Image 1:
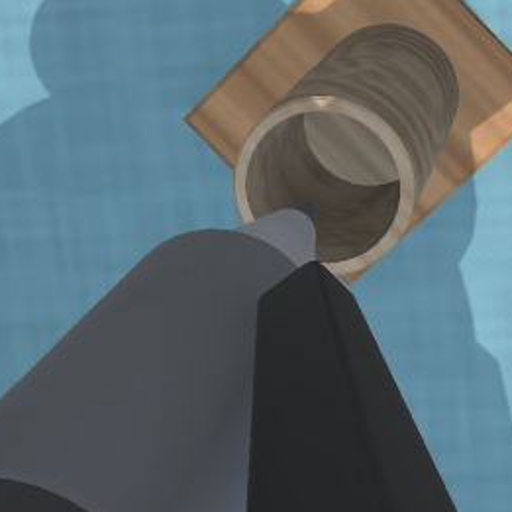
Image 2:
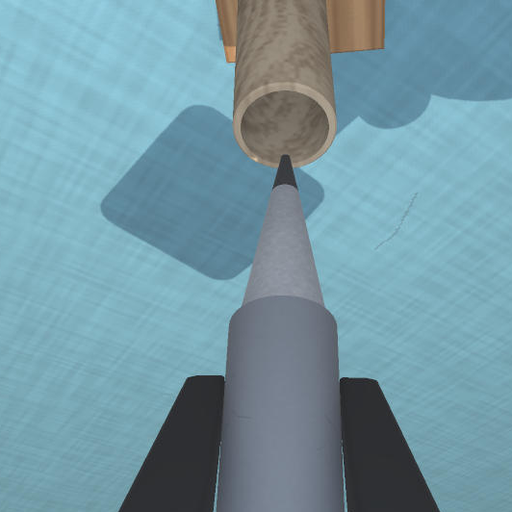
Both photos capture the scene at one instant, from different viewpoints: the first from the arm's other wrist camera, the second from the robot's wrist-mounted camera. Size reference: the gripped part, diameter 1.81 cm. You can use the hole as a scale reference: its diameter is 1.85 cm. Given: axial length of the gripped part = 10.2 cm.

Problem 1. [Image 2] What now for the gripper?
It's lined up and straight, so push it straight in.
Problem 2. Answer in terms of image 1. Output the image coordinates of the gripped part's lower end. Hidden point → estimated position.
(307, 208)
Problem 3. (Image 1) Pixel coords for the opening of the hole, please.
(322, 188)
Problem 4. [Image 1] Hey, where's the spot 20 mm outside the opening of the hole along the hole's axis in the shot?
(288, 236)
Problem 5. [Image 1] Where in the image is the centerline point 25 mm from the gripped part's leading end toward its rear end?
(262, 271)
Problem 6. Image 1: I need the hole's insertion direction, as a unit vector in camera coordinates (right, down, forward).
[0.24, -0.32, 0.92]
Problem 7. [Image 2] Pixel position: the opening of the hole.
(284, 129)
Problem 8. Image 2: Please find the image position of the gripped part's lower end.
(285, 157)
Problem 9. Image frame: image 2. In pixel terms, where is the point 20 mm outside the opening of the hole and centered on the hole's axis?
(286, 195)
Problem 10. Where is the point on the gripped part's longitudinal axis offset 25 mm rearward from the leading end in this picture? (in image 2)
(284, 249)
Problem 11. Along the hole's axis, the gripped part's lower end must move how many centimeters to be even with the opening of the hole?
0.91 cm
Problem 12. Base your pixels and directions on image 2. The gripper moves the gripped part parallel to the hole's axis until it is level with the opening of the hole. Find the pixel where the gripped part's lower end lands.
(284, 129)
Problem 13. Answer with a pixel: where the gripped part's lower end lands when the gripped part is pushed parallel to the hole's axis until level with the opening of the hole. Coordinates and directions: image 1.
(321, 188)
